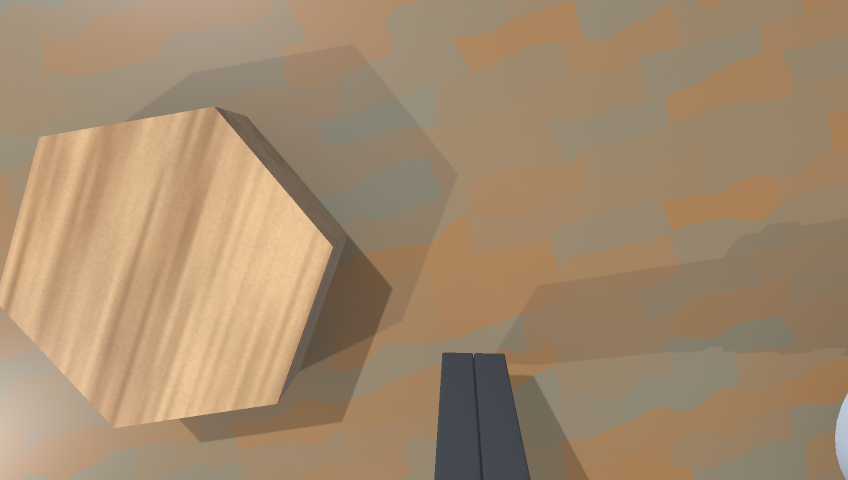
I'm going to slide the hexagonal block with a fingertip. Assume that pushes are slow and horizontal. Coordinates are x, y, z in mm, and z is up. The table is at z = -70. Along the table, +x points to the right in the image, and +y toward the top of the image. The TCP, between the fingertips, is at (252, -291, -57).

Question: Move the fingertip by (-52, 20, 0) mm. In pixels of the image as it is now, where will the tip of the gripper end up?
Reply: (260, 296)

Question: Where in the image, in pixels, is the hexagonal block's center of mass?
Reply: (182, 266)

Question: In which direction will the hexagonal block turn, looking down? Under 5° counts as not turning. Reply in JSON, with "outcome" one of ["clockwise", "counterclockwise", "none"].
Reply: {"outcome": "none"}
